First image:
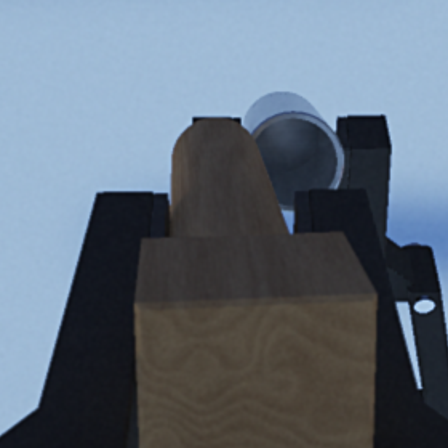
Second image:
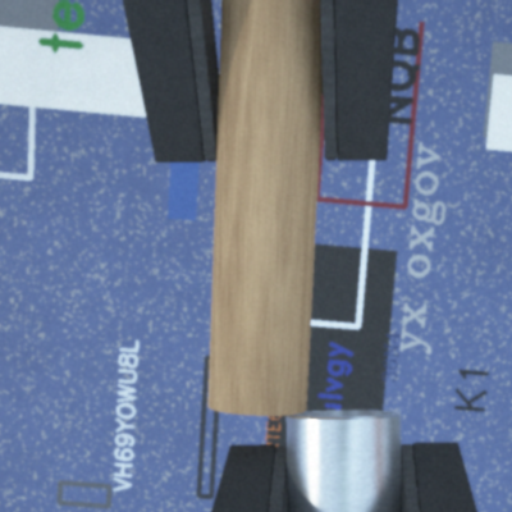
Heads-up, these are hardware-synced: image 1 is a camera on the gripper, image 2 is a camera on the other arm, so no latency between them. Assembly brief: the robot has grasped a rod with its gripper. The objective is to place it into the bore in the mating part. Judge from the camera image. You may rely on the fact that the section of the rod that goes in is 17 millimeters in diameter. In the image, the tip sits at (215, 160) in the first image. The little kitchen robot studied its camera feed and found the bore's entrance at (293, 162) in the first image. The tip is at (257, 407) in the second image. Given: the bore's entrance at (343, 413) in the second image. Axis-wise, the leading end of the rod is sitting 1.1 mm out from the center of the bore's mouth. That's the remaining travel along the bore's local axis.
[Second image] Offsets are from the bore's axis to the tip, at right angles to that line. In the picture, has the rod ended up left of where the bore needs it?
Yes

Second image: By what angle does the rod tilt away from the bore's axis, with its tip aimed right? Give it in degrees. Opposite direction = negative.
-4

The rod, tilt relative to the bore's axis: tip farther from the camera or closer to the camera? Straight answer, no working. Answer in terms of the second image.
farther

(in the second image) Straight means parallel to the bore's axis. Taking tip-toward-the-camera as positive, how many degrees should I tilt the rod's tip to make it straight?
6 degrees

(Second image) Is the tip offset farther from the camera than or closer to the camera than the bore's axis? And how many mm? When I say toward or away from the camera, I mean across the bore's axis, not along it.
1.9 mm farther

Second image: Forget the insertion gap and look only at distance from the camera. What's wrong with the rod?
Too far from the camera.
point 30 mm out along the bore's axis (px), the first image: (303, 191)
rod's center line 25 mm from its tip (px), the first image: (221, 197)
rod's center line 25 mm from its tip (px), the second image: (263, 262)
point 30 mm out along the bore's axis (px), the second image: (341, 240)
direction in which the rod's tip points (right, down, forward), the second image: [-0.06, 0.99, 0.12]
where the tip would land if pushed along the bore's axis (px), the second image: (257, 414)
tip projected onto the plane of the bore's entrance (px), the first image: (215, 159)

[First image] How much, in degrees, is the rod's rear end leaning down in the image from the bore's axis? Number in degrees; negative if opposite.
5

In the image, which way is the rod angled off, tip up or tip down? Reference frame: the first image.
Tip up
